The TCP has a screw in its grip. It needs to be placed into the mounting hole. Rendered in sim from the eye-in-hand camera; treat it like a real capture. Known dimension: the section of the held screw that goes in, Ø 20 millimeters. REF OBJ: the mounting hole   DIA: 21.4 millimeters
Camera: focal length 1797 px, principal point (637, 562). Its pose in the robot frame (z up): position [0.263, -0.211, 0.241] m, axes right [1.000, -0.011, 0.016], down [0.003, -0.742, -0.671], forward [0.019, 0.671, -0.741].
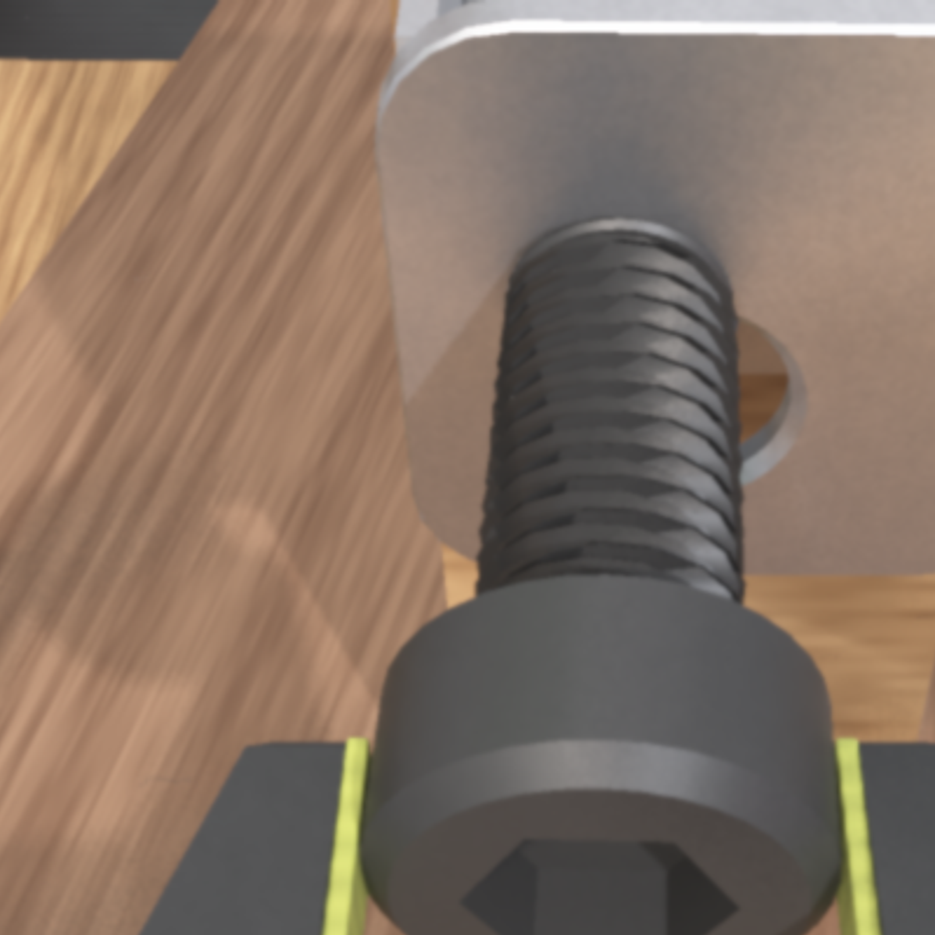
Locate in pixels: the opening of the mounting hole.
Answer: (673, 408)
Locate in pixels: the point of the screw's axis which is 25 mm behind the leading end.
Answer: (612, 521)
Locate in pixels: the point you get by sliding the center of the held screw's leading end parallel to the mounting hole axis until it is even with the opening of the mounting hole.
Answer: (620, 297)
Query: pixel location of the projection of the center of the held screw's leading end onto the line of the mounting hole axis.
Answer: (673, 412)
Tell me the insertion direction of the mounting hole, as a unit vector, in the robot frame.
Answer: [0.00, 1.00, 0.00]
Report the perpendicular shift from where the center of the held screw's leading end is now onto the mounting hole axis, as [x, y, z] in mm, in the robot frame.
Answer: [4.9, 0.0, -12.8]
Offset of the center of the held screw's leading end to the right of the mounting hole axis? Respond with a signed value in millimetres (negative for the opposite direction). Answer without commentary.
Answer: -4.4
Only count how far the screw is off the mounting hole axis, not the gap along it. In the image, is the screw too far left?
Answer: Yes
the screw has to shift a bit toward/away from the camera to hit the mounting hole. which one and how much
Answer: away, 12.9 mm
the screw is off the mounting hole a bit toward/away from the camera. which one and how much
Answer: toward, 12.9 mm
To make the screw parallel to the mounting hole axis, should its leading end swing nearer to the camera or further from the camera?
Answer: further
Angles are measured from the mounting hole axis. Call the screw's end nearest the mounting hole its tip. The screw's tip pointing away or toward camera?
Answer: toward
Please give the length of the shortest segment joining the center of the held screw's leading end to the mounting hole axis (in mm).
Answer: 13.7 mm
